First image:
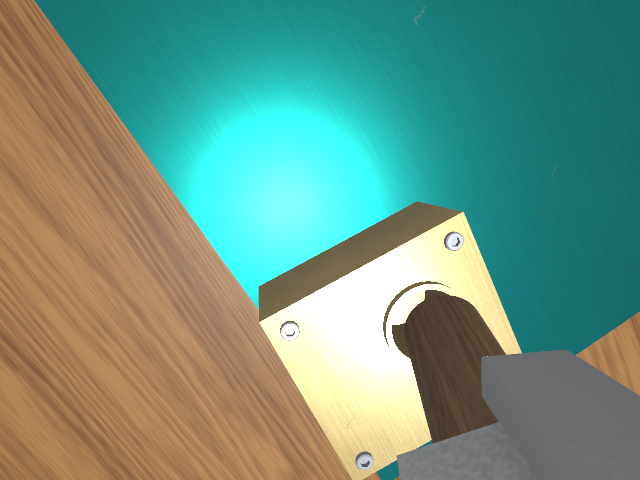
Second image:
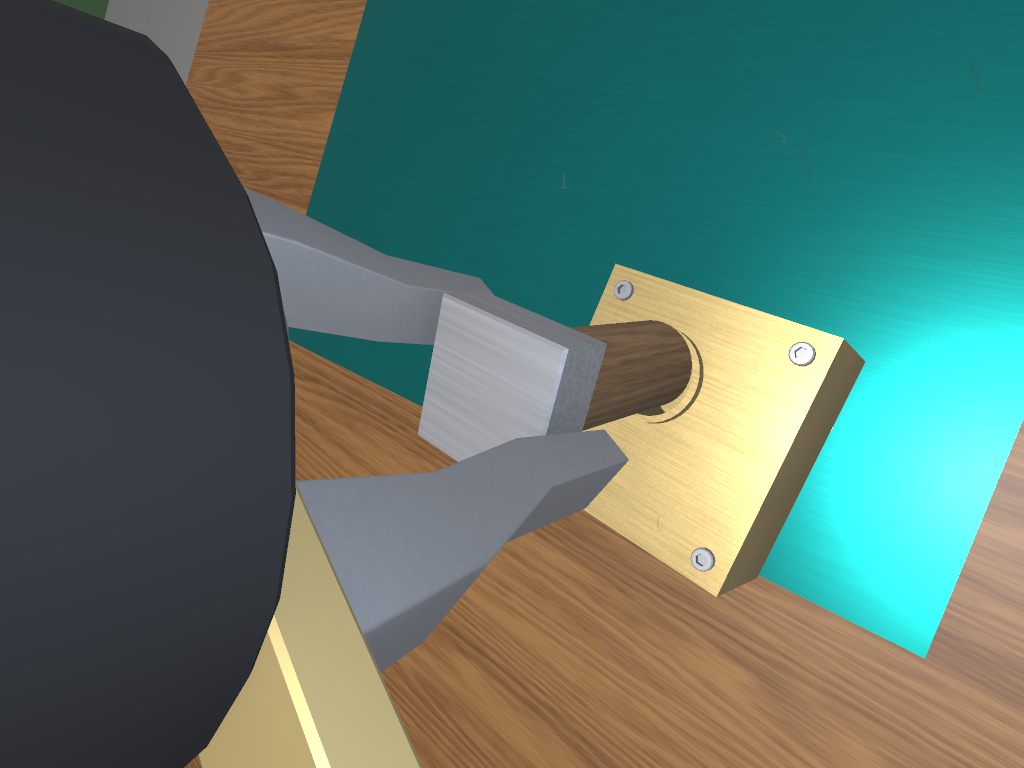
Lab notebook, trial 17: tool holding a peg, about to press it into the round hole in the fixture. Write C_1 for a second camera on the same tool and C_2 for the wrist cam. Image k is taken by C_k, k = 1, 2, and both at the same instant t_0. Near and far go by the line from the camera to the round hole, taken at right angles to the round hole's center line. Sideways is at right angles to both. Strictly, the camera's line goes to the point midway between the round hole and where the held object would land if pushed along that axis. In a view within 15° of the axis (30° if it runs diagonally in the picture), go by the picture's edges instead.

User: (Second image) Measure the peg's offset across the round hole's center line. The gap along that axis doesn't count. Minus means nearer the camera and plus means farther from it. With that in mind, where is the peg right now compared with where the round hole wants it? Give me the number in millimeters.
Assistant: -0.9 mm
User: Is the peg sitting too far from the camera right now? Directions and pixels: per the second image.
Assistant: No
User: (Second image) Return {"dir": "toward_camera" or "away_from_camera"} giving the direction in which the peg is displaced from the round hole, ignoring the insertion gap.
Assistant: {"dir": "toward_camera"}
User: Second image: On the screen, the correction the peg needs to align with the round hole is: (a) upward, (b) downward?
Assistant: (b) downward
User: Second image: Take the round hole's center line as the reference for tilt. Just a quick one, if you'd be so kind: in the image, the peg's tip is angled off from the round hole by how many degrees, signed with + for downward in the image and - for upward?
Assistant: -15°
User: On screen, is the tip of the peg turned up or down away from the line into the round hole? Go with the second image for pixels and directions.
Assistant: up
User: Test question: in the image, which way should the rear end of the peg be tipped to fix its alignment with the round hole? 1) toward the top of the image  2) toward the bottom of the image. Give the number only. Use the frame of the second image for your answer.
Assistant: 1
